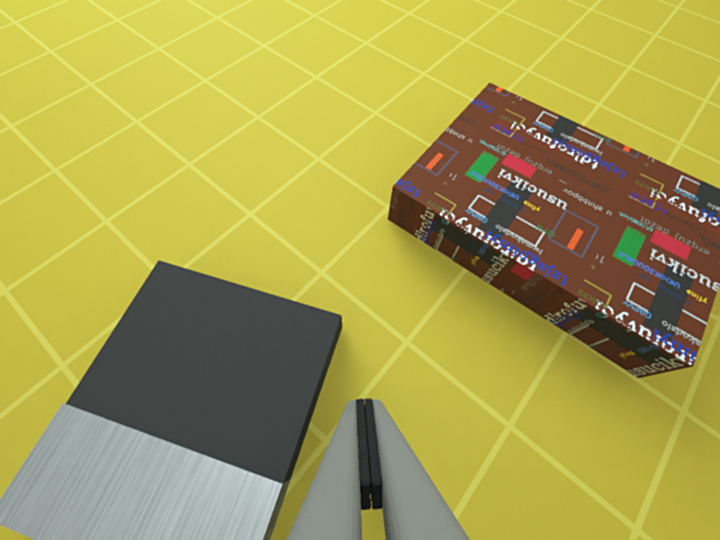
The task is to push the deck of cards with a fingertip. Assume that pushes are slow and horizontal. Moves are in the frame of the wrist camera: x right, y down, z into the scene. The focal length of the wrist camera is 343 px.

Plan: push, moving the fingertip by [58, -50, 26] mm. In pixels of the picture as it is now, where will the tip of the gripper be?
[524, 241]

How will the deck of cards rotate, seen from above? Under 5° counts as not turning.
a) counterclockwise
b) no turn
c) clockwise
b

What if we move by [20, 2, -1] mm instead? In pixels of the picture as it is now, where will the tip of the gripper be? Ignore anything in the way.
[433, 417]

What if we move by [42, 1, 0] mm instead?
[509, 411]
